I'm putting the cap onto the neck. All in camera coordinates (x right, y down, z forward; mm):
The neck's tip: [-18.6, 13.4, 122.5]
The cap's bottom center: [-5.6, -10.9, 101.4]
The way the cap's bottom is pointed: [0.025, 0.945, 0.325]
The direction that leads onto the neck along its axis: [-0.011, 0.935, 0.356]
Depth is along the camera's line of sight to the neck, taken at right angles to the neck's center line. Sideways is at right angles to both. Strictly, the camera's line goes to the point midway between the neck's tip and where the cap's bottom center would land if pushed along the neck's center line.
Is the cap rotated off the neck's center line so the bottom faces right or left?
right
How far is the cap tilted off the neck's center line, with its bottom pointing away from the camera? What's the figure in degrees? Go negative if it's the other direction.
-2.1
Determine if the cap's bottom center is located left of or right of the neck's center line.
right
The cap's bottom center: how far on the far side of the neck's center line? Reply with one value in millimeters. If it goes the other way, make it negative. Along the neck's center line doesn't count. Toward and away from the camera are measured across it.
-12
